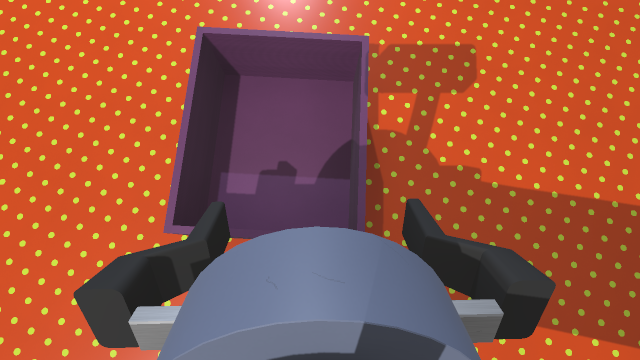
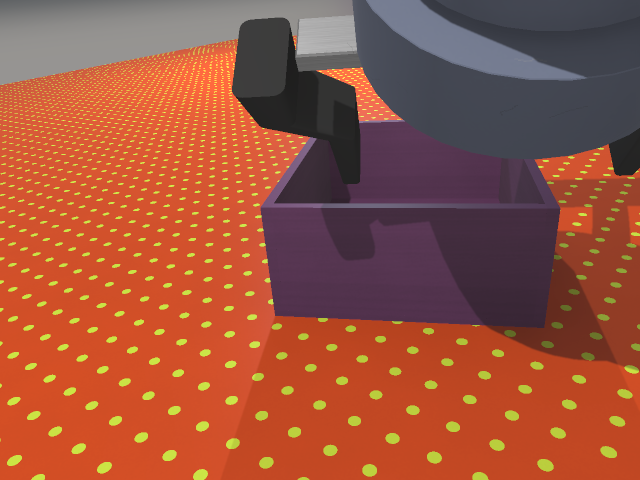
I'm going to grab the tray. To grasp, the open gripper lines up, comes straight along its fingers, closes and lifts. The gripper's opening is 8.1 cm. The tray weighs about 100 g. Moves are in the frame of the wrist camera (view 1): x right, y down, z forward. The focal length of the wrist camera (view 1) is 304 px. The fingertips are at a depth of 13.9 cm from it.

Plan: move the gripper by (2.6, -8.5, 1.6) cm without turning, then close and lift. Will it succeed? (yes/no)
no
